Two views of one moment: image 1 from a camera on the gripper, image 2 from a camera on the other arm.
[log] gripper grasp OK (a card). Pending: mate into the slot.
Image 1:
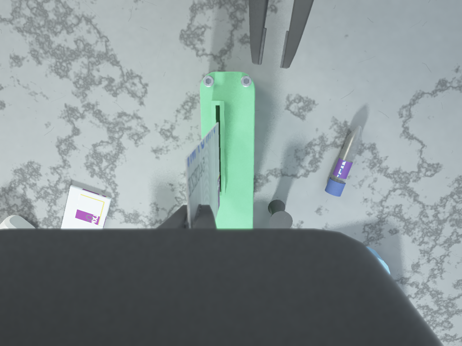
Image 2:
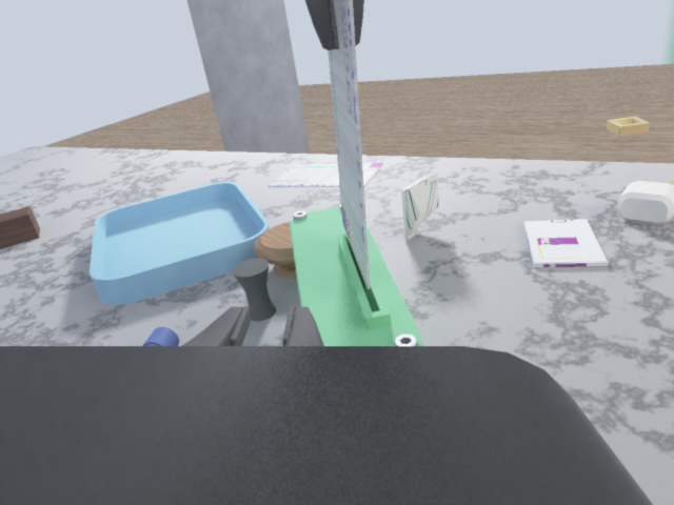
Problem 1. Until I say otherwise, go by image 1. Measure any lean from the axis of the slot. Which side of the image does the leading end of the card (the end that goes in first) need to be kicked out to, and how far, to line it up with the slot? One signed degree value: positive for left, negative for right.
4°

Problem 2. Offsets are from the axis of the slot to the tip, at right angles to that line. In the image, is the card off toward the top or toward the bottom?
Bottom
